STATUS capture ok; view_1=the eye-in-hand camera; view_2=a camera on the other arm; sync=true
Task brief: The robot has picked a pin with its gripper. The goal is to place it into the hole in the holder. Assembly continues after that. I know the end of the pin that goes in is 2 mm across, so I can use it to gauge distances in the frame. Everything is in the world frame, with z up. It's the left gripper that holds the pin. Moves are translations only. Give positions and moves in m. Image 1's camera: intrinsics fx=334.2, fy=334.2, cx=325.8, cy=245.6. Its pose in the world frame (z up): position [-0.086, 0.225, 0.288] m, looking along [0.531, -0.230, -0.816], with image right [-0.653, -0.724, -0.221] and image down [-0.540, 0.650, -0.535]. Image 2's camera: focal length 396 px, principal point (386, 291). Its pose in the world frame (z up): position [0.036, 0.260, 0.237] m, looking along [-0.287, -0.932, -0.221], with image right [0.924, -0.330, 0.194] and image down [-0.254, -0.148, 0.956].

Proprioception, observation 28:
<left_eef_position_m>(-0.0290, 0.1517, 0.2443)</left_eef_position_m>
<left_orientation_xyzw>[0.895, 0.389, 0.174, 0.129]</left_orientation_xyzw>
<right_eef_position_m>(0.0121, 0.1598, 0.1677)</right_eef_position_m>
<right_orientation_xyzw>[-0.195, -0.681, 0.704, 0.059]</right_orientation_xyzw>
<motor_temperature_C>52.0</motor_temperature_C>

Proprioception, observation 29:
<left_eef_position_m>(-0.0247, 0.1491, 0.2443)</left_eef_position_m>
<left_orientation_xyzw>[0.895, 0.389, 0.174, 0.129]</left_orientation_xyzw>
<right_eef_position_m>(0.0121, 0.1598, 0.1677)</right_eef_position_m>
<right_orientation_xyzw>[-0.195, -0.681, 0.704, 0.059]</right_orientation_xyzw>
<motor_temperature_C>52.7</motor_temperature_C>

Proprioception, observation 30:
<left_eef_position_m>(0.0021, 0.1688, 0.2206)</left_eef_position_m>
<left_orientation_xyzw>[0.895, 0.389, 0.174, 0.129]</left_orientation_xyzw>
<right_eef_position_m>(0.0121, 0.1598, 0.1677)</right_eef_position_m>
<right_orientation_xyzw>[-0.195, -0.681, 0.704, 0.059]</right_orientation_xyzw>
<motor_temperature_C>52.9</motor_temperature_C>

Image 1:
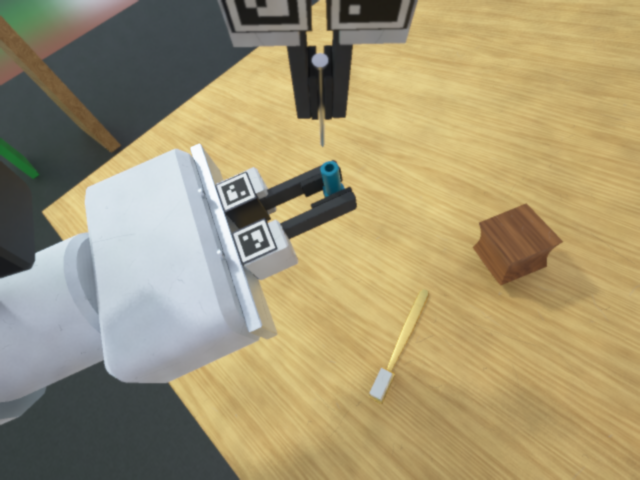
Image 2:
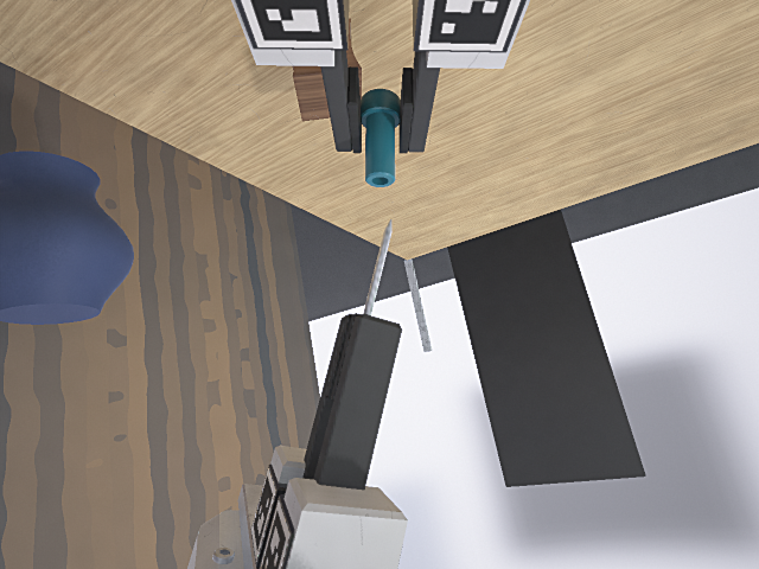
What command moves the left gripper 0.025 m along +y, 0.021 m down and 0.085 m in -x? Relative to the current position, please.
(-0.0850, 0.0250, -0.0210)
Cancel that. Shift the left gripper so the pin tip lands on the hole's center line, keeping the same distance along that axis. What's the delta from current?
(-0.0028, 0.0006, -0.0006)
